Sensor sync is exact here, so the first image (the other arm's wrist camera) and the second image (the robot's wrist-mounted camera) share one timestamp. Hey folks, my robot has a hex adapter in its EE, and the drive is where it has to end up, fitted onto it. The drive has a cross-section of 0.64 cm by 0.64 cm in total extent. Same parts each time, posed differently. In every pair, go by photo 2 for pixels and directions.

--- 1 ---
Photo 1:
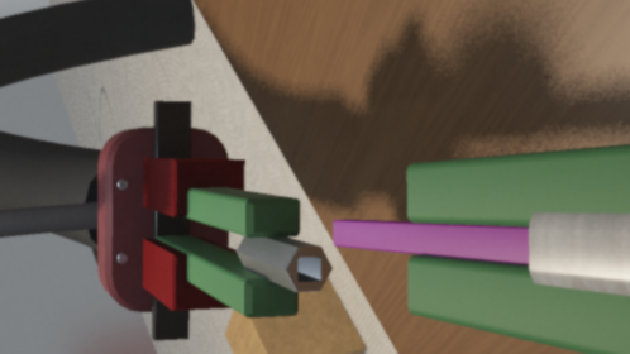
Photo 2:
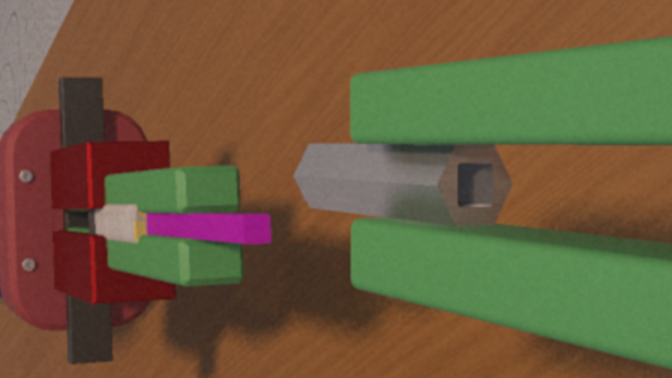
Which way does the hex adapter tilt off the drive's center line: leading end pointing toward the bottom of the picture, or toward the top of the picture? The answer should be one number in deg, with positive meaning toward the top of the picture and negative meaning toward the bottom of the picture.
4
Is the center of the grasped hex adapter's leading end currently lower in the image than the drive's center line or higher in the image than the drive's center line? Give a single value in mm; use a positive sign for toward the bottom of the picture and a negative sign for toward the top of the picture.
-11
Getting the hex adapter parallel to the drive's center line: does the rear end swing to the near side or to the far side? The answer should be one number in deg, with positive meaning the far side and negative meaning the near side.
-4
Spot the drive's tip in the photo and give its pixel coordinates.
(257,229)
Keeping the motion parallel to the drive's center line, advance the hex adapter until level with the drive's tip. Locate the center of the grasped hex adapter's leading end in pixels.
(267,178)

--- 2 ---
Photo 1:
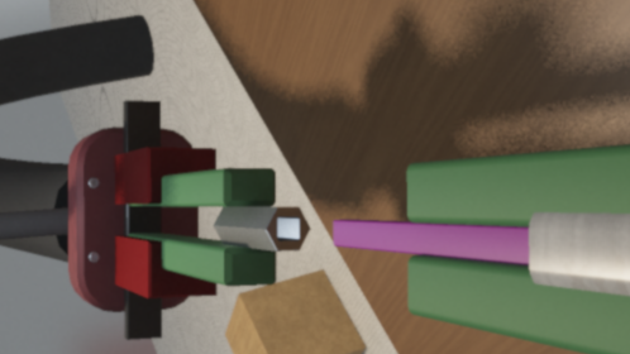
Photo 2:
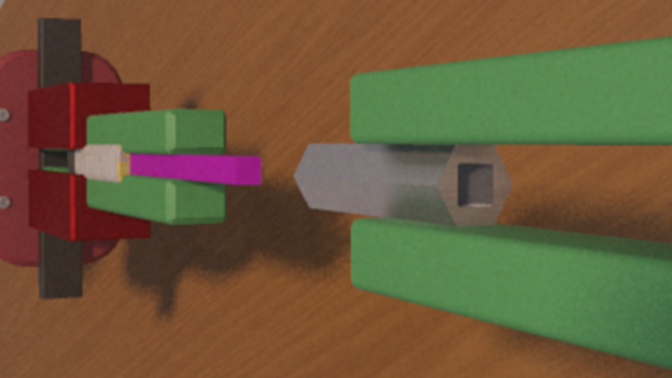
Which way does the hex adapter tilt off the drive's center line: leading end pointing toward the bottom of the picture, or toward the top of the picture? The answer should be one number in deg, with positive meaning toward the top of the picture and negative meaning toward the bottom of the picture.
0
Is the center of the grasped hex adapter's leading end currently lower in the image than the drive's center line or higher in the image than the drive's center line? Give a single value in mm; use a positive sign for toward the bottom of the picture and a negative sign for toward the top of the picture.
0
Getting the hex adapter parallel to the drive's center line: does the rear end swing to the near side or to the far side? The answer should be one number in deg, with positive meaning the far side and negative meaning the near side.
0
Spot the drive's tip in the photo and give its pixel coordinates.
(248,170)
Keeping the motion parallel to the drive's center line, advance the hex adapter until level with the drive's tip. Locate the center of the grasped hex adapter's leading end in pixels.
(248,170)

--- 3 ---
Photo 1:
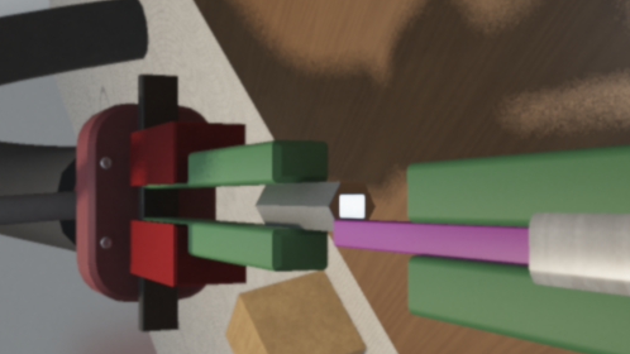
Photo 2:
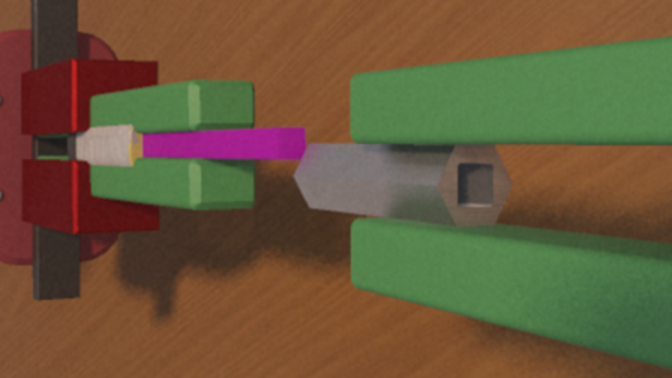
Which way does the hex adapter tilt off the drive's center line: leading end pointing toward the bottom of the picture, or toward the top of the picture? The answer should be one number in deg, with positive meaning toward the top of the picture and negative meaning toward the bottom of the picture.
1
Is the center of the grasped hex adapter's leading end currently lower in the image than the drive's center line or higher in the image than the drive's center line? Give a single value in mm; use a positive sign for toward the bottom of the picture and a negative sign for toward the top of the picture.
6
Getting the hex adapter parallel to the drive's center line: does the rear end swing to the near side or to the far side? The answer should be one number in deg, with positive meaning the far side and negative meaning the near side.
2
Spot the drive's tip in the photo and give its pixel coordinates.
(292,143)
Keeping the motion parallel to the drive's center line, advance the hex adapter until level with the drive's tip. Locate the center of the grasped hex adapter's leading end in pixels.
(311,174)

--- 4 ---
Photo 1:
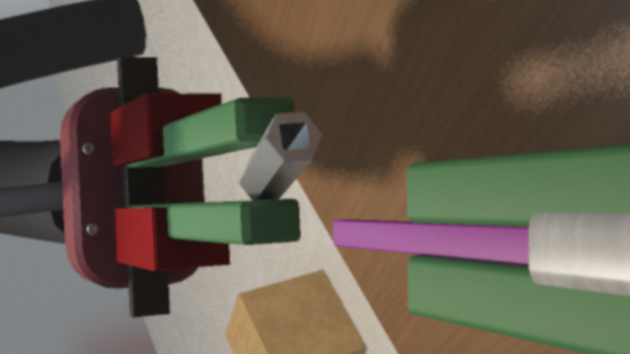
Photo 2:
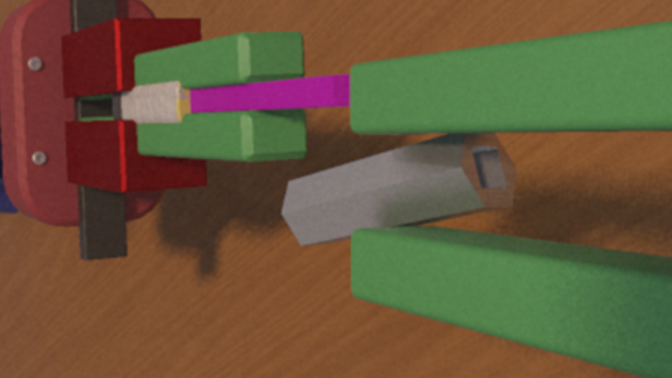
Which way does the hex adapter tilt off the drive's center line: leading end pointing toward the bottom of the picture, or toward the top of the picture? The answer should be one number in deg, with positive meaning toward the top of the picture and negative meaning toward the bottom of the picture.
-16
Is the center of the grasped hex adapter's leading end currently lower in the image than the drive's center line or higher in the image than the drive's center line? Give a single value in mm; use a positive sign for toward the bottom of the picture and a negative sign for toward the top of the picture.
24
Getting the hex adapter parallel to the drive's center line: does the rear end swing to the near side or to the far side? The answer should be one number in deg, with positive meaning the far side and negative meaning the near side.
-13
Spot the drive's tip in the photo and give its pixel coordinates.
(347,90)
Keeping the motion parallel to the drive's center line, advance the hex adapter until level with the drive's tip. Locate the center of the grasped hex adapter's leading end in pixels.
(299,211)

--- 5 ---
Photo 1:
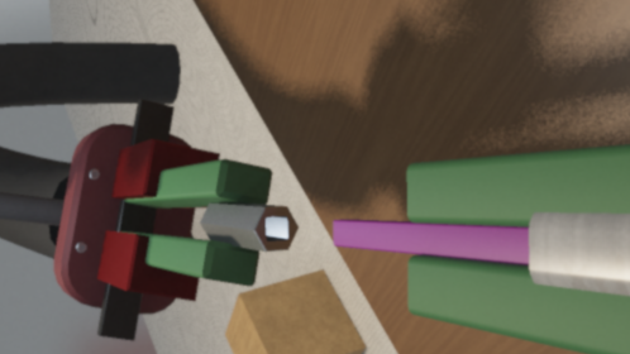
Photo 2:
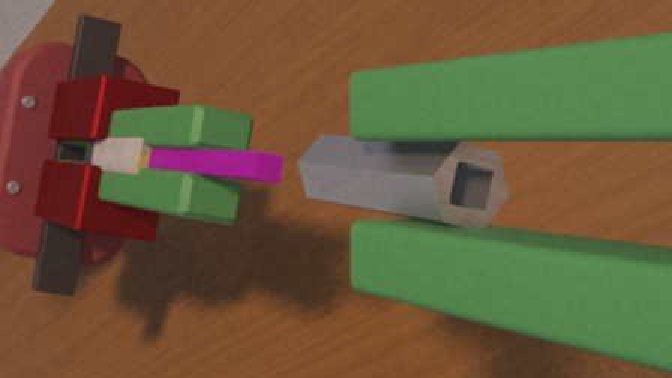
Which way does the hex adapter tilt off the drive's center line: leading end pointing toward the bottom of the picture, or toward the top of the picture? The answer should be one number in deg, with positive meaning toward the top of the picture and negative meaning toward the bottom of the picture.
2
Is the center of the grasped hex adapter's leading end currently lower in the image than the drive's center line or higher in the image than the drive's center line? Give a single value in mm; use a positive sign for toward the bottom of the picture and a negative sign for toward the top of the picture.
0
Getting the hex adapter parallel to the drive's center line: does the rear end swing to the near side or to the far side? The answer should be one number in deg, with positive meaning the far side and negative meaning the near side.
2
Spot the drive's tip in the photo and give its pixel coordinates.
(269,167)
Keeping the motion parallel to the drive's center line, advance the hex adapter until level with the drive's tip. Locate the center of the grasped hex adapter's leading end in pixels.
(254,165)
